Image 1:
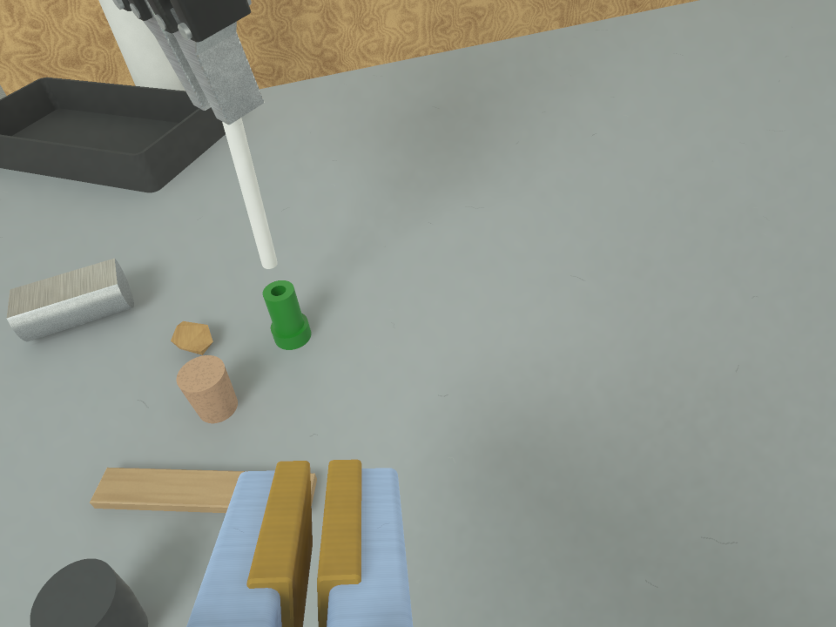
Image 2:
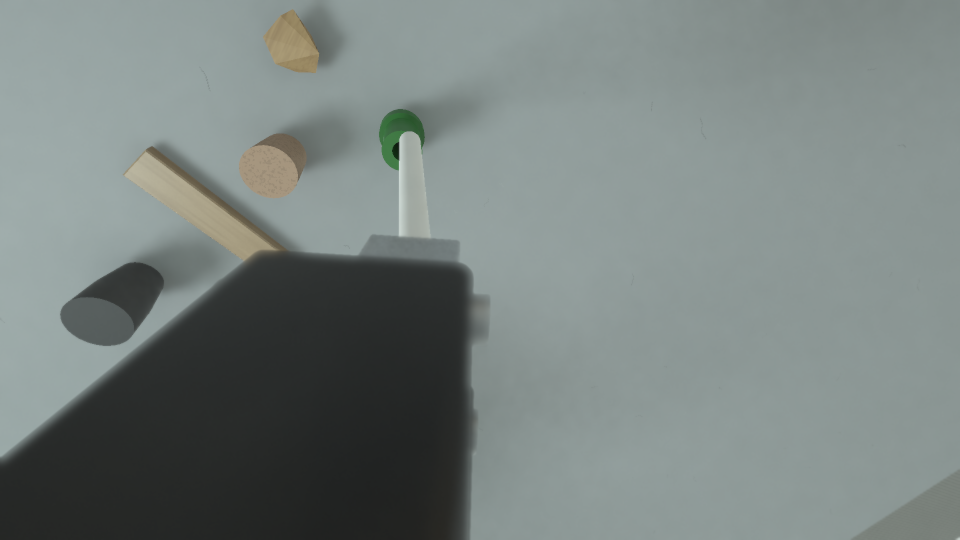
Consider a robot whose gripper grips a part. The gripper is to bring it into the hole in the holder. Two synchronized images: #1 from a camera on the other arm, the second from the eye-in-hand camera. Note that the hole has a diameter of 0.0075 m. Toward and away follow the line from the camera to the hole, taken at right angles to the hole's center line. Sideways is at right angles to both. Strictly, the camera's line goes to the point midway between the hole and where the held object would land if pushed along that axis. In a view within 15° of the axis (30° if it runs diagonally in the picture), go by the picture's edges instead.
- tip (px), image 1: [269, 263]
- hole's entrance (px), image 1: [278, 290]
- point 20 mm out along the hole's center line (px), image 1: [268, 258]
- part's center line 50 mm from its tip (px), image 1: [247, 177]
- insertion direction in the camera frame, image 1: [0.07, 0.71, 0.70]
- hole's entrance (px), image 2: [402, 151]
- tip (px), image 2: [409, 141]
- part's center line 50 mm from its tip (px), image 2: [413, 210]
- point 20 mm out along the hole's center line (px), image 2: [402, 167]
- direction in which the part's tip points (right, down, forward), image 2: [-0.15, -0.60, 0.79]
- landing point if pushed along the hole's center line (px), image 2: [409, 133]
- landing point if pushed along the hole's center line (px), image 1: [275, 281]
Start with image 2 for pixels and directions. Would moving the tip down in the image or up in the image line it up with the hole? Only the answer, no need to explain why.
down
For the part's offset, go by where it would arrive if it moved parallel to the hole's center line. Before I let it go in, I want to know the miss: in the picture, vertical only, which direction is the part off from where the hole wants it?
Up
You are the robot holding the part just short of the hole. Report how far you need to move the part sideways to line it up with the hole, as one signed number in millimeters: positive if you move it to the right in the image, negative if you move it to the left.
-3 mm
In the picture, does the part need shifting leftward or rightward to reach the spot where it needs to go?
It needs shifting leftward.
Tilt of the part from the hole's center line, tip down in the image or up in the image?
up
